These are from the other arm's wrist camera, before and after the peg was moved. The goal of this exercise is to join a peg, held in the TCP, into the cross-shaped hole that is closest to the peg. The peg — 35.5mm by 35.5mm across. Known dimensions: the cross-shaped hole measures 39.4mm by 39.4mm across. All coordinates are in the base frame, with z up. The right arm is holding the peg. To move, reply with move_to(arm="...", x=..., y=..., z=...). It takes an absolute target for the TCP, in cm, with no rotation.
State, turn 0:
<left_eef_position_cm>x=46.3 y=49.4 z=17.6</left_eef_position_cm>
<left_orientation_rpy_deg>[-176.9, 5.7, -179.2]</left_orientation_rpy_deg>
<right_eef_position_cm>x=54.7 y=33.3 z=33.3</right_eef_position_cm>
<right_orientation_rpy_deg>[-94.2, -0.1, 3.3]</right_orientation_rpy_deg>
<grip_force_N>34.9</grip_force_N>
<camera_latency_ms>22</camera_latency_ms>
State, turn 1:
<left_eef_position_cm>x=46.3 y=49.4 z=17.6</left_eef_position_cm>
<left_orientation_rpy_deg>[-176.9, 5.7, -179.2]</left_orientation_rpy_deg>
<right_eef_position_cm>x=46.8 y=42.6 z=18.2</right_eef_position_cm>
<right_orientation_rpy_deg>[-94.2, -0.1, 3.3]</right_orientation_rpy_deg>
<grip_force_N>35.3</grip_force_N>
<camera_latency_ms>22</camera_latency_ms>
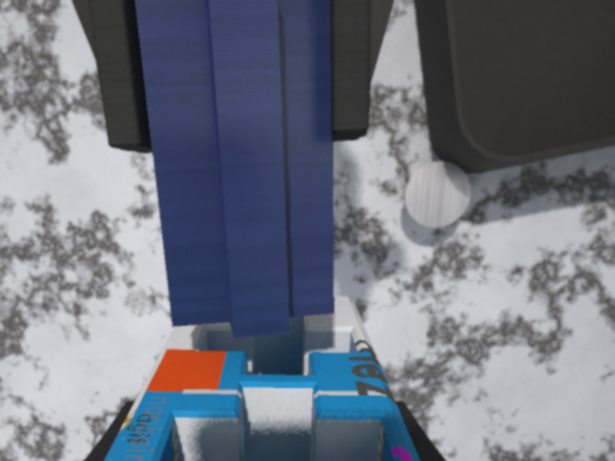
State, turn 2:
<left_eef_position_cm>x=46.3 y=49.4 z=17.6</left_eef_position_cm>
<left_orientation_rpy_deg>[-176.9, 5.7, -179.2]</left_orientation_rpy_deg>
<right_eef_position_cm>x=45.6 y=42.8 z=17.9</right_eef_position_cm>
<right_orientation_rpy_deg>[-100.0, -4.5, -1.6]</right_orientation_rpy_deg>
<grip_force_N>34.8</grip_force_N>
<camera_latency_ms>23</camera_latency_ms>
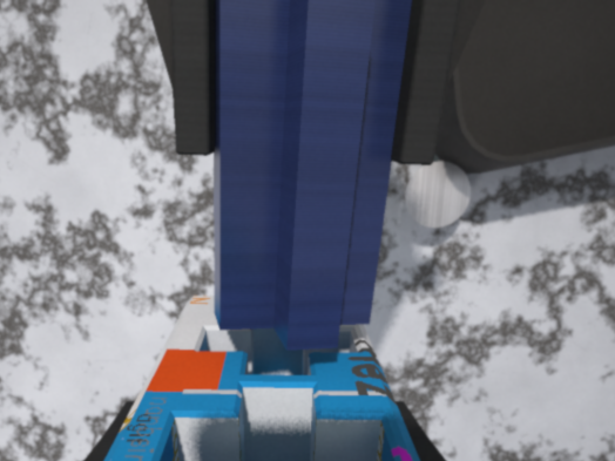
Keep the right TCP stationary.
move_to(arm="right", x=45.6, y=42.8, z=17.9)
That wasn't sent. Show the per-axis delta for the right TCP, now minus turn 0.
x=-9.1 y=9.5 z=-15.4
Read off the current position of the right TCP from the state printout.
x=45.6 y=42.8 z=17.9
